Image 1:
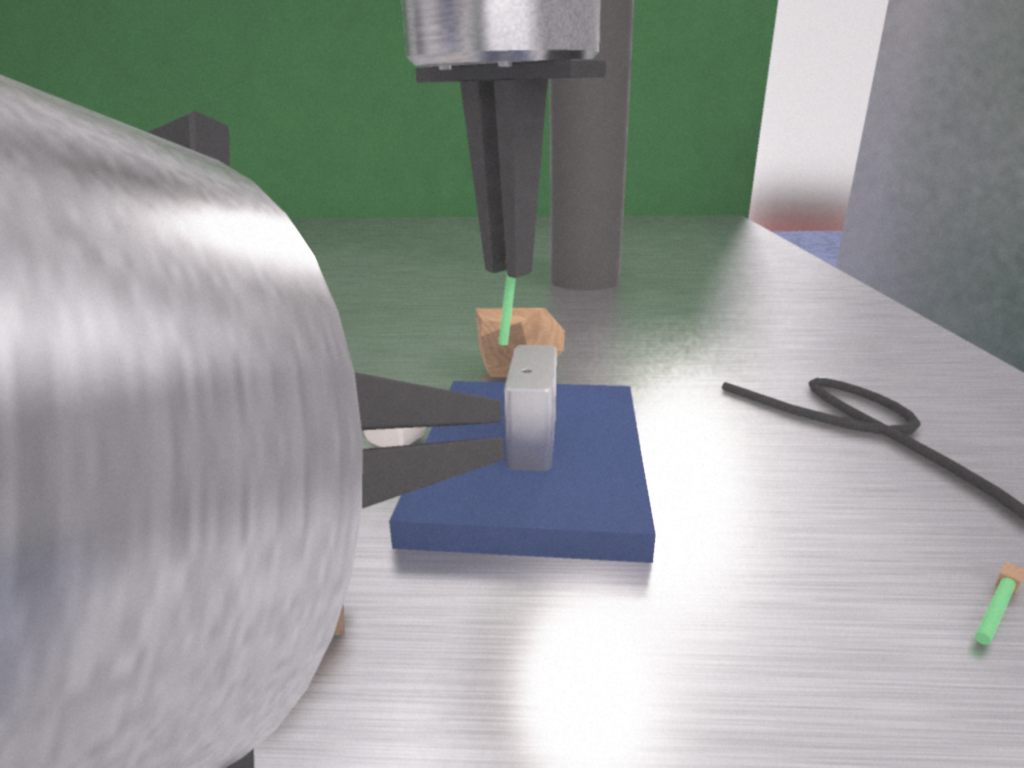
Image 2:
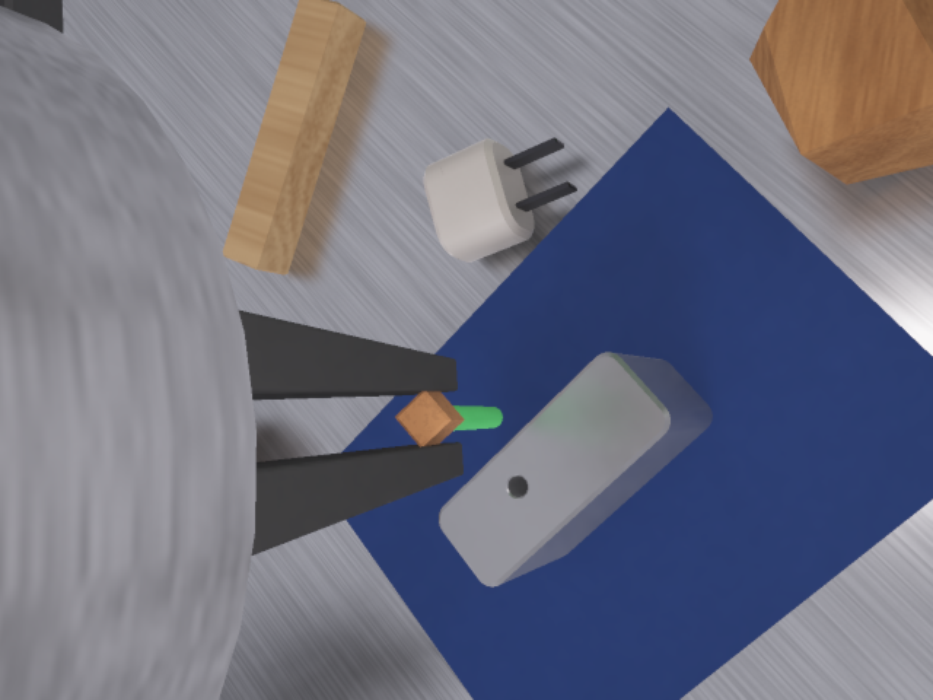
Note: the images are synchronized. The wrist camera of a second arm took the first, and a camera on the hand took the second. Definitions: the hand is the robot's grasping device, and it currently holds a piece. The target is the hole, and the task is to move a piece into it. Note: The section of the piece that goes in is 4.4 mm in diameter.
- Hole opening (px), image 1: (526, 370)
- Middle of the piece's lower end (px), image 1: (503, 343)
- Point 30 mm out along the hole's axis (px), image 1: (526, 309)
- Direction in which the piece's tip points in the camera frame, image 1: [-0.12, 0.96, 0.27]
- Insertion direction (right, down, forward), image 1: [0.01, 0.91, 0.41]
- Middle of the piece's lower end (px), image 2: (492, 417)
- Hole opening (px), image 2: (517, 486)
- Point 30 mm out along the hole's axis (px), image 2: (453, 501)
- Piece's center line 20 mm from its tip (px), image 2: (466, 417)
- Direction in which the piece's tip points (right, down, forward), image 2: [0.26, 0.07, 0.96]
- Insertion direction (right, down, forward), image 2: [0.44, 0.04, 0.90]
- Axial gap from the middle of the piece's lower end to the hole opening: 9.8 mm
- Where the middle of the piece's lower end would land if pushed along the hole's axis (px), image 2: (511, 416)
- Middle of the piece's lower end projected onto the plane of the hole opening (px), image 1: (503, 362)
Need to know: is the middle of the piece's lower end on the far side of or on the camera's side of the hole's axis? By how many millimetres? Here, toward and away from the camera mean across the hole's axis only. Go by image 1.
10.4 mm to the far side
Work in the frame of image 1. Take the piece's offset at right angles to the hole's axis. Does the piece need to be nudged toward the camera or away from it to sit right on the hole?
Toward it
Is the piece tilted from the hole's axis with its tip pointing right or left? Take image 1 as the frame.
Left
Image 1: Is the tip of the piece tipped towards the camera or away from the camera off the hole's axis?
Towards
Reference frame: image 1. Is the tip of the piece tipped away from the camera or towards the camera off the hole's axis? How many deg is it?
8.5° towards
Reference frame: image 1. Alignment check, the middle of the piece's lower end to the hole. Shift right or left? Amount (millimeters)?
11.1 mm right
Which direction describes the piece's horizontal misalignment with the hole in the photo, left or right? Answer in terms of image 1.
Left
